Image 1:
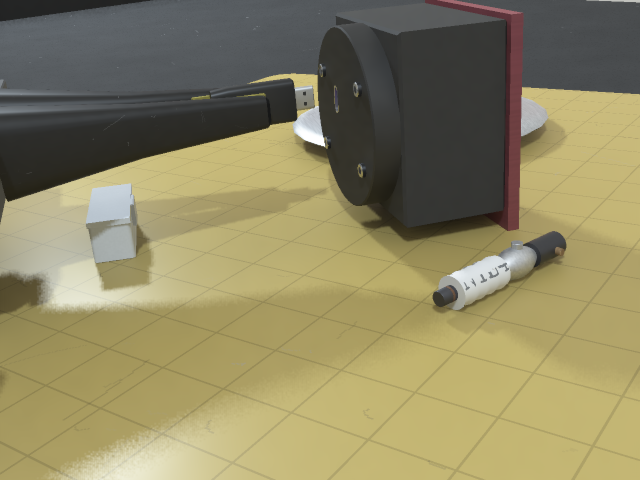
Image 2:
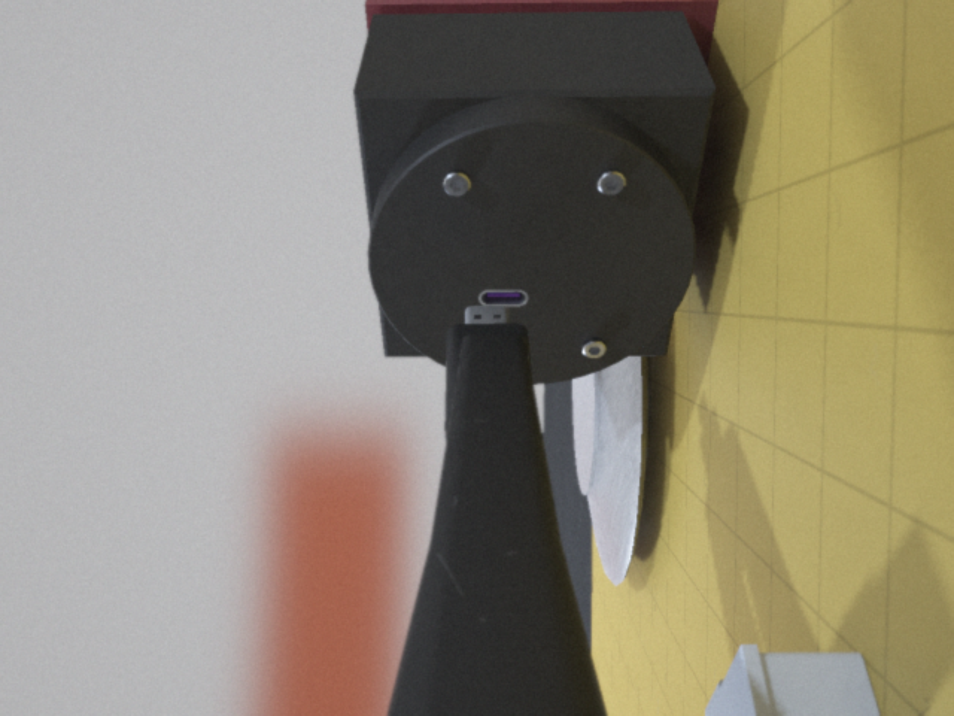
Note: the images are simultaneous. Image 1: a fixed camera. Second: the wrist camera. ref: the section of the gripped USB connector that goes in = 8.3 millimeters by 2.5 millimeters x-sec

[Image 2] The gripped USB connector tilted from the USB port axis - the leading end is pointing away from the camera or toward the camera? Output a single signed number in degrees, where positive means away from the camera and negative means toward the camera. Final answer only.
-3
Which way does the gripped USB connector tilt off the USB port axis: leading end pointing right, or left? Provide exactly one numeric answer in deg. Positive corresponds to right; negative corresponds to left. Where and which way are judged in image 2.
-1
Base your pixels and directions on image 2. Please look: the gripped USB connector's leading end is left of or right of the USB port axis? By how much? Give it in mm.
left, 3.2 mm
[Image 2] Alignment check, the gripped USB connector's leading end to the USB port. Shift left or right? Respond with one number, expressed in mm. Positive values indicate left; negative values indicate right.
-3.2
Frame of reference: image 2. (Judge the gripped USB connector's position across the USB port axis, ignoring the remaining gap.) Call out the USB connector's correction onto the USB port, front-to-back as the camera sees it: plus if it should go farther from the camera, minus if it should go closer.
+5.1 mm
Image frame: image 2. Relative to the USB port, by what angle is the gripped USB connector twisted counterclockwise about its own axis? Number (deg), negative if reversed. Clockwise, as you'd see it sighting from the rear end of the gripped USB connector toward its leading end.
0
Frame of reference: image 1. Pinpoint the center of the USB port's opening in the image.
(336, 99)
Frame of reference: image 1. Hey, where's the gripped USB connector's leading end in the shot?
(313, 96)
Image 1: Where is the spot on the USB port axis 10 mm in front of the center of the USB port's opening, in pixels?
(309, 103)
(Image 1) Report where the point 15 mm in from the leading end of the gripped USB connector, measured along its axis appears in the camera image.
(272, 102)
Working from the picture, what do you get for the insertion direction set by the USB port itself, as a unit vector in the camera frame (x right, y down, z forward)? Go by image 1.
[0.96, -0.17, 0.24]
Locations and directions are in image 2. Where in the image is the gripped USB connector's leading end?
(487, 309)
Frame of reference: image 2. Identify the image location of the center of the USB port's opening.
(503, 298)
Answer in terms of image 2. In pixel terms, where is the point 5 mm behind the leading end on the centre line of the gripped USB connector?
(487, 327)
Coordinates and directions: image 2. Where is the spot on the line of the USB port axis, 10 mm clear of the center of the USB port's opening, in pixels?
(504, 330)
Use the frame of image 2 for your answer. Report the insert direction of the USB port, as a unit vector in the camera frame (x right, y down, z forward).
[0.01, -0.68, 0.74]
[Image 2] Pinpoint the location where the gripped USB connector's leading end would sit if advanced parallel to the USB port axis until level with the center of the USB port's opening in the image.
(487, 278)
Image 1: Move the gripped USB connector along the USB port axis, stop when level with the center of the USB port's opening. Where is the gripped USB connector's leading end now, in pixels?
(339, 93)
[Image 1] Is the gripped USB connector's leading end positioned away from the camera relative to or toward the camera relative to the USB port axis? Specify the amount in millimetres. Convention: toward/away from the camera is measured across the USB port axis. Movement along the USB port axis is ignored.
toward, 5.7 mm
